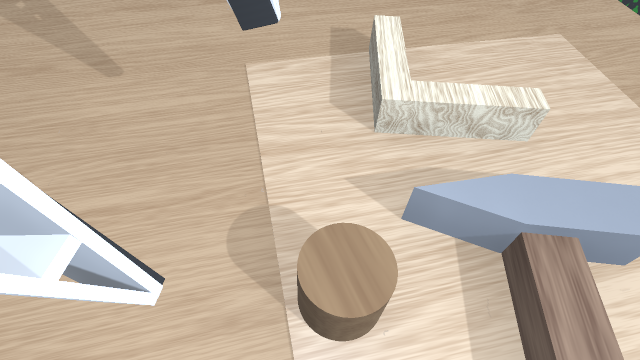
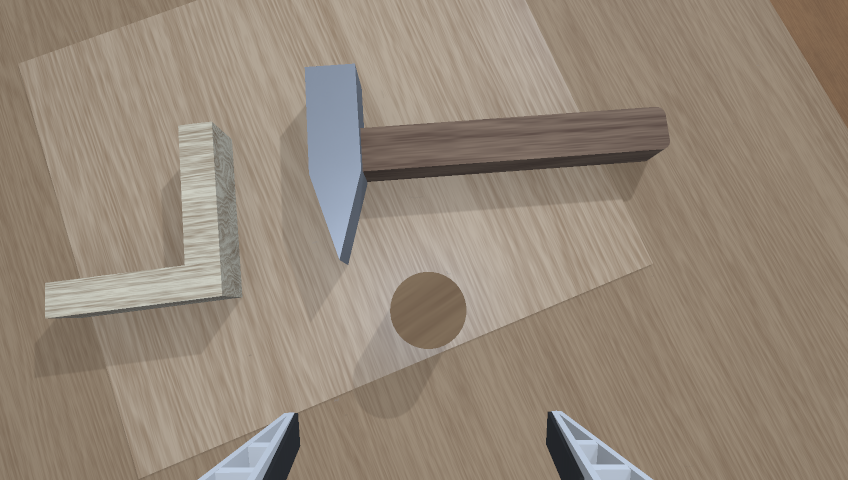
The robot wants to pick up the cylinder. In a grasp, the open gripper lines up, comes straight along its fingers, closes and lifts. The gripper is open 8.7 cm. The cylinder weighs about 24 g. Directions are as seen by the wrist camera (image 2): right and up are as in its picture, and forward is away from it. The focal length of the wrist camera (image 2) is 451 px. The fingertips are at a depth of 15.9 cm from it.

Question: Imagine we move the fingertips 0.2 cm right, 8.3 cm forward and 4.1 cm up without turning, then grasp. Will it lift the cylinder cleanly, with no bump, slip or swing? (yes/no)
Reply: yes

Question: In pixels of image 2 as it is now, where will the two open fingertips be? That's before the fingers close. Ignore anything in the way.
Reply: [346, 288] and [508, 287]

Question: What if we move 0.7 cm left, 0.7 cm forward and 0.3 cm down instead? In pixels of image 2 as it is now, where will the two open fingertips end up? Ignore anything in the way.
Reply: [286, 430] and [523, 428]

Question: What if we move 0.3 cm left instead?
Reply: [289, 429] and [537, 427]
